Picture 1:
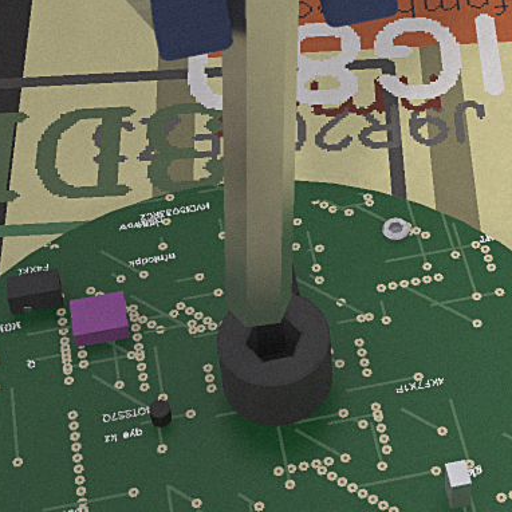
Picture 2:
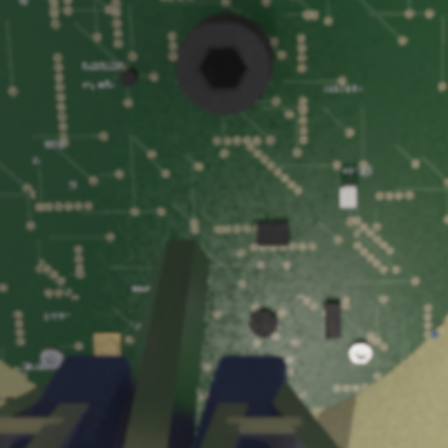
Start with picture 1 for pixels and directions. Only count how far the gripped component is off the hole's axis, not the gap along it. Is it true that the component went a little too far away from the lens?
No
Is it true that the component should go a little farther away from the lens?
Yes
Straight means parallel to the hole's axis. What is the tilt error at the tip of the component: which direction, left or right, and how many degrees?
Left, 4.1°
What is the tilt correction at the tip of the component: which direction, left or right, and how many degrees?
Right, 4.1°
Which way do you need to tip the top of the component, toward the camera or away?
toward
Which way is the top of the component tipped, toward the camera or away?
away
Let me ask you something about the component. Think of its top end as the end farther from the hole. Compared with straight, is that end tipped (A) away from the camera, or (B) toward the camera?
A
